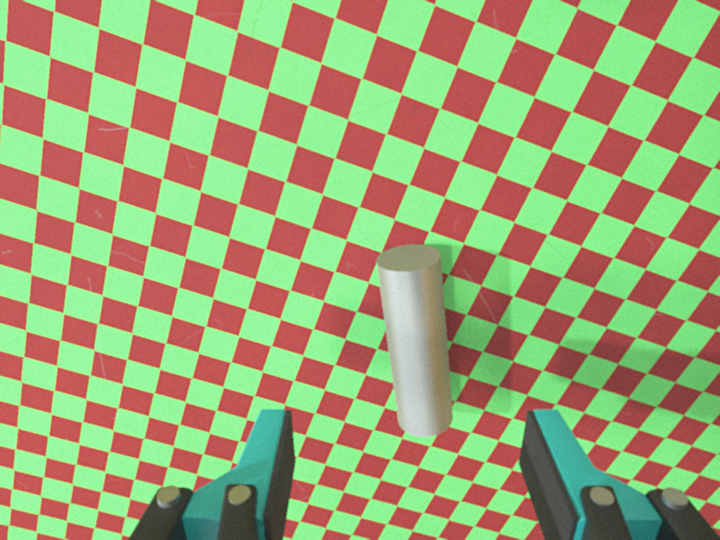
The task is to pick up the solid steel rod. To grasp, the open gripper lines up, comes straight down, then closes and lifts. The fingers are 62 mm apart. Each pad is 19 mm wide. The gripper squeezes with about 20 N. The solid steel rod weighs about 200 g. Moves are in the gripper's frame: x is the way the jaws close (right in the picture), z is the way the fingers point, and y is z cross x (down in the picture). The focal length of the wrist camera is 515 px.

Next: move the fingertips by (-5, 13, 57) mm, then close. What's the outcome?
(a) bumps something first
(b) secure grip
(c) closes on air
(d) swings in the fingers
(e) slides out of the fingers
b

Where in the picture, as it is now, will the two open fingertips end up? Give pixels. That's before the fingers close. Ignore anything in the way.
(303, 355) and (465, 355)

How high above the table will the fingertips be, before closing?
7 mm
